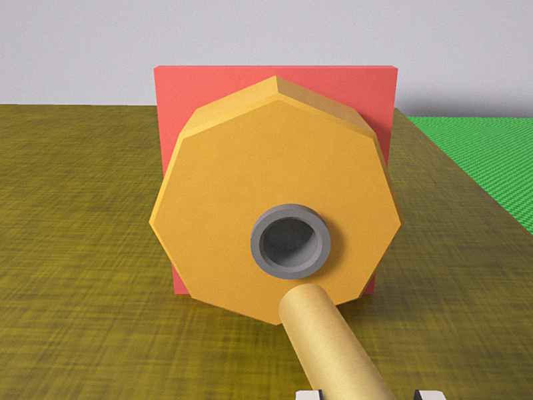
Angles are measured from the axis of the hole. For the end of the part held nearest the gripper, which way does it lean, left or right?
right

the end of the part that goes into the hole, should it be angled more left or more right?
right

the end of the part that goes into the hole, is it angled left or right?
left

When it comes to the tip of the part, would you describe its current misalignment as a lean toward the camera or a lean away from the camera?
Toward

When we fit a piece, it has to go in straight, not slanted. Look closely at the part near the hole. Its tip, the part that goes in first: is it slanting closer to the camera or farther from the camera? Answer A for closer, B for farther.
A

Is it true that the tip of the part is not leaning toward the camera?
No

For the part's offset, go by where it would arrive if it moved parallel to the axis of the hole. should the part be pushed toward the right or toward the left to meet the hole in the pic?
toward the left

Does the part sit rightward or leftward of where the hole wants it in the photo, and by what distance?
Rightward, 2.0 mm

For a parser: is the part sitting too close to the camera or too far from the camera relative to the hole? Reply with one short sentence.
It is too far from the camera.
